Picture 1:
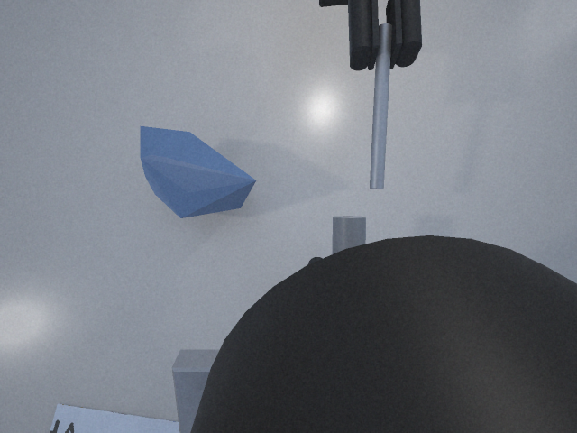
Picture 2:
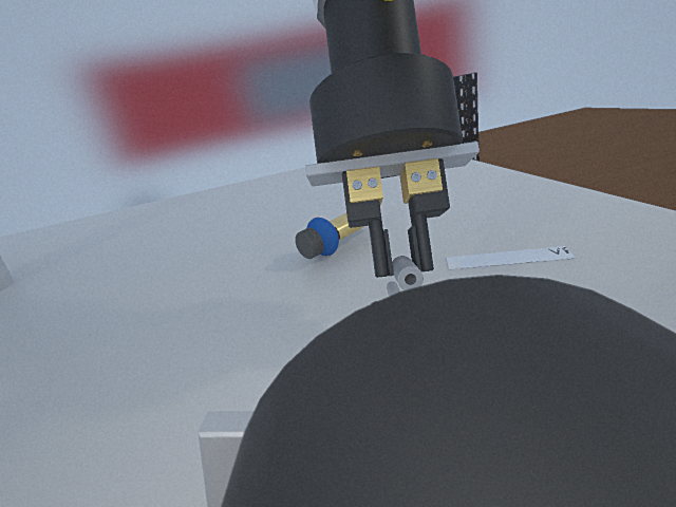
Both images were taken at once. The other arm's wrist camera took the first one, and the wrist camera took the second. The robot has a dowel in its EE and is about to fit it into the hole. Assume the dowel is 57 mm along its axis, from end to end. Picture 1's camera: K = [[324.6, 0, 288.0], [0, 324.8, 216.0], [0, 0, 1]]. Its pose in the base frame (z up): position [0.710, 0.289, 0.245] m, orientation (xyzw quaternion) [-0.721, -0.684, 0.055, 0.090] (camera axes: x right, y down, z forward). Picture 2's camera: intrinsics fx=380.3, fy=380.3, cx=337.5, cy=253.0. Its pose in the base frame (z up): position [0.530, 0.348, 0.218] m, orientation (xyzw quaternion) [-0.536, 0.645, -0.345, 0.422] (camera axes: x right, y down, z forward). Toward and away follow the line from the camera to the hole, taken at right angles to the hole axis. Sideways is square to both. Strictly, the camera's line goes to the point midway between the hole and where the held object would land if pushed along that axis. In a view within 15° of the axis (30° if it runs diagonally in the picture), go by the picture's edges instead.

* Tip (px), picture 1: (376, 188)
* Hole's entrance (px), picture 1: (349, 216)
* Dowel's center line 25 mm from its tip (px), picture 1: (380, 119)
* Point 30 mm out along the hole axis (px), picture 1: (349, 135)
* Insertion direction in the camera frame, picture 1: [0.00, 1.00, 0.04]
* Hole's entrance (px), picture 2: (410, 279)
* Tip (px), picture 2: (392, 286)
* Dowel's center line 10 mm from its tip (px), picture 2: (394, 292)
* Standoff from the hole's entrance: 10.3 mm
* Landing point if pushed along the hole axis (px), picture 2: (389, 281)
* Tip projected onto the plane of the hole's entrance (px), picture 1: (376, 216)
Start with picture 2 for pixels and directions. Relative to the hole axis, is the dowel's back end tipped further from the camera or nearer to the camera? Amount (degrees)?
2° nearer
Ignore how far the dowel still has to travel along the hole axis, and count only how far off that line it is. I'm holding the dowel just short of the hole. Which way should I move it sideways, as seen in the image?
Right.
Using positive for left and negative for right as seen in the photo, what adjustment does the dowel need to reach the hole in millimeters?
-9.0 mm
